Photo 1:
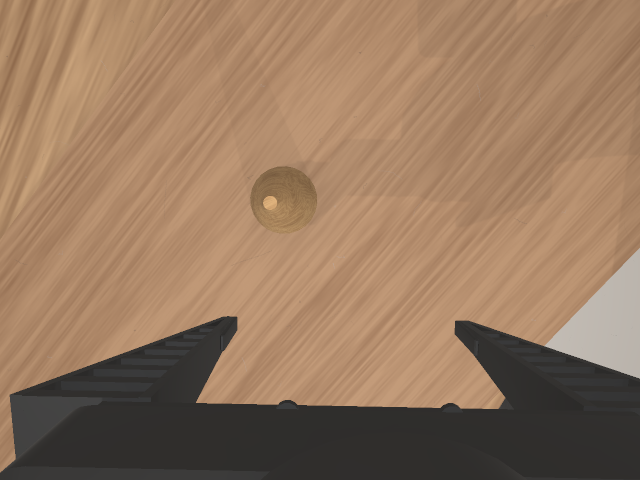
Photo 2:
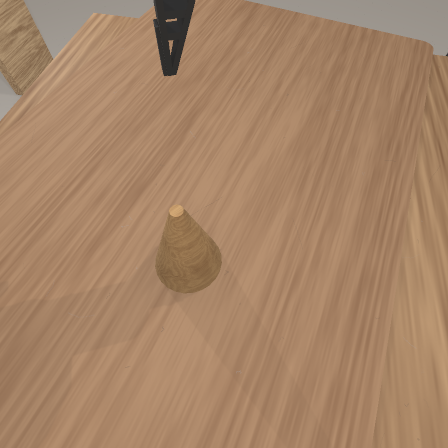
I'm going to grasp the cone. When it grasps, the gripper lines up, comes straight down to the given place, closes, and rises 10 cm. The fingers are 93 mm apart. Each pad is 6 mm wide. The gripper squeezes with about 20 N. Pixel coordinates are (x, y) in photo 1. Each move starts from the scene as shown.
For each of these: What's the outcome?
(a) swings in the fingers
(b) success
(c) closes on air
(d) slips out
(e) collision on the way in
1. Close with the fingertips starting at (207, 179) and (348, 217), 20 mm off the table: b
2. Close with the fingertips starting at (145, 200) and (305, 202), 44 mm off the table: b
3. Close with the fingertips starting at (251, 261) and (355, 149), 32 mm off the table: d
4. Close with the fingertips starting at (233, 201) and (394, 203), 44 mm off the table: b
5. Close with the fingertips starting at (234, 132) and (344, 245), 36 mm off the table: d
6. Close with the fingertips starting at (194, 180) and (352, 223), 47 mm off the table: b
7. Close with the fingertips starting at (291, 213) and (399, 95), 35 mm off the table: e
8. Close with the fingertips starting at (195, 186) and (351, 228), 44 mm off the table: b
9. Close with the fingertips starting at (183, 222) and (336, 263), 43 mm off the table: c
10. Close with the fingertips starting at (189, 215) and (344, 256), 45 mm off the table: c
